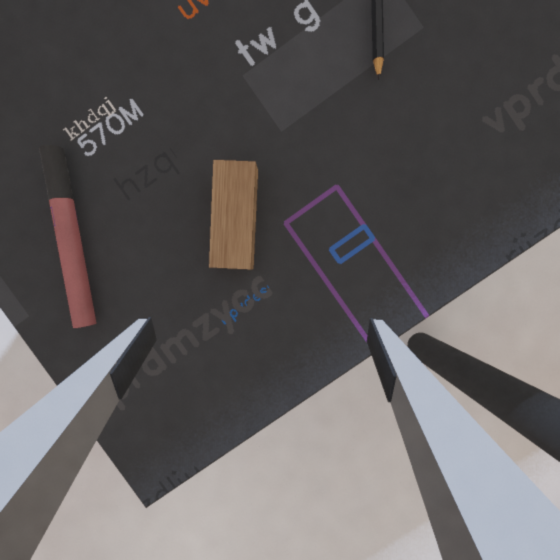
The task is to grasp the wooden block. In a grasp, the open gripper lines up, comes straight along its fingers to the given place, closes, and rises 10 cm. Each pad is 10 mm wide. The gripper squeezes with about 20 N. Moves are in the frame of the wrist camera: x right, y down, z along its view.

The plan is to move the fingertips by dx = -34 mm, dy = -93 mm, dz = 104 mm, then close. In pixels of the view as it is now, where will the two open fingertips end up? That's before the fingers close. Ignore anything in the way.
(165, 169) and (274, 168)

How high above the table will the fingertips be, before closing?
35 mm

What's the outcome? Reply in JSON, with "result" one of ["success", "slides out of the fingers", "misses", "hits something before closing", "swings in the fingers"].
{"result": "misses"}

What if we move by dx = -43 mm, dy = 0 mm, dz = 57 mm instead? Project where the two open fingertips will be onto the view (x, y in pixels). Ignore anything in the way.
(117, 311) and (257, 312)

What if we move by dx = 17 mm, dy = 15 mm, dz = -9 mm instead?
(195, 380) and (430, 382)

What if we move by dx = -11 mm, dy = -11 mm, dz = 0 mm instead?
(122, 297) and (336, 297)

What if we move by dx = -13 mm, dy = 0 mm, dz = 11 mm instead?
(131, 324) and (325, 325)

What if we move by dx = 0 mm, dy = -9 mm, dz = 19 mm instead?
(173, 300) and (354, 300)

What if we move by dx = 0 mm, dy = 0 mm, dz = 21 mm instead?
(174, 320) and (353, 321)

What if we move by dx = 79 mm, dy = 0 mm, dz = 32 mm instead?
(355, 317) and (524, 318)

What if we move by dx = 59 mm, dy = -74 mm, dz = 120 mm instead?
(299, 203) and (402, 202)
